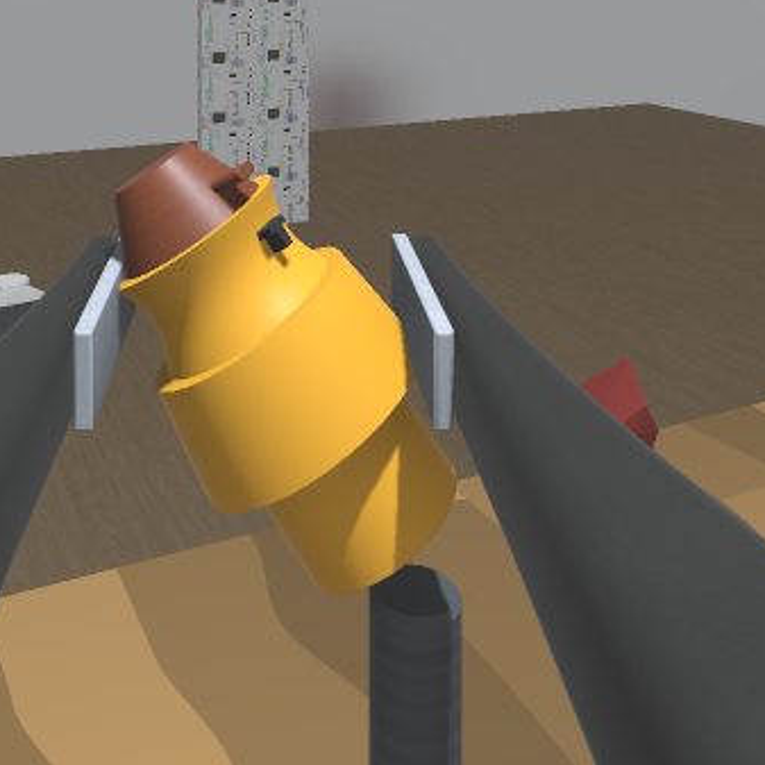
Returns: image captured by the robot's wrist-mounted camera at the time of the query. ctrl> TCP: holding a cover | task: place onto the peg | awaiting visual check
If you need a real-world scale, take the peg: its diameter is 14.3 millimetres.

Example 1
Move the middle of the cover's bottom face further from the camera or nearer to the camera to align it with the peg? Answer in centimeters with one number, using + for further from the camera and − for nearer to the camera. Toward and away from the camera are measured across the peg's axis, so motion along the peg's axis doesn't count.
0.45

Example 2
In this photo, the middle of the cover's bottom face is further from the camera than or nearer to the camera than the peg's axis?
nearer

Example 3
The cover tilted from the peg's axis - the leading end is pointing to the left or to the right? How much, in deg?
right, 34°

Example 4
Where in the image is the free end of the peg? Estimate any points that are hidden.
(415, 589)

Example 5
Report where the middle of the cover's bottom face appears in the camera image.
(384, 522)

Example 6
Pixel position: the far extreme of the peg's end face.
(414, 564)

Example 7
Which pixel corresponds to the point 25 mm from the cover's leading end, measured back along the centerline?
(291, 380)

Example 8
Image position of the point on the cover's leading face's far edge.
(384, 474)

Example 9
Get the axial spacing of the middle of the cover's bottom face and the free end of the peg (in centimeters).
1.26 cm

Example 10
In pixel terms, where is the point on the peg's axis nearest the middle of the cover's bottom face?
(415, 508)

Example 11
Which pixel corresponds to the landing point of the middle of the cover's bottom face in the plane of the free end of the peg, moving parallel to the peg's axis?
(384, 606)

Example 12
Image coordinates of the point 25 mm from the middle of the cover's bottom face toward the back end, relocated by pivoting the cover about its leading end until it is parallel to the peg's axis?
(384, 356)
